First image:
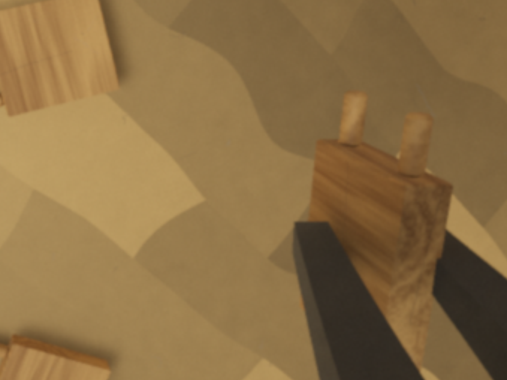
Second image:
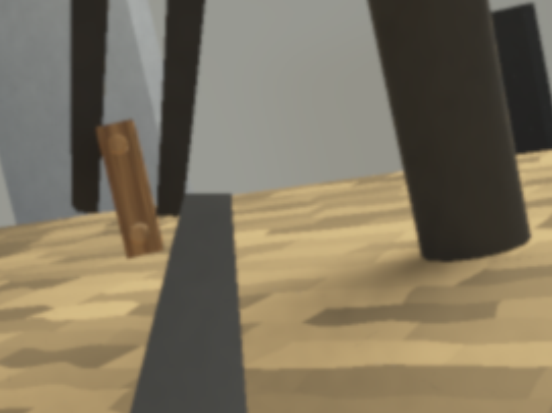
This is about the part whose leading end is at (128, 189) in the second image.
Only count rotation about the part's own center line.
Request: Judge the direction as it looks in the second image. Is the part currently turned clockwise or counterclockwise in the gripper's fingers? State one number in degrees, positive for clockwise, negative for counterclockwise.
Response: -16.2
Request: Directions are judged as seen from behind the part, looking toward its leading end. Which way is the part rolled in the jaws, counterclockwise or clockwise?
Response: clockwise
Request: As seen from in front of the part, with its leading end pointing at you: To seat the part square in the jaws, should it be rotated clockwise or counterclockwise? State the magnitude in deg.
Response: clockwise, 16.2°
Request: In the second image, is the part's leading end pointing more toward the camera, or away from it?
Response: toward
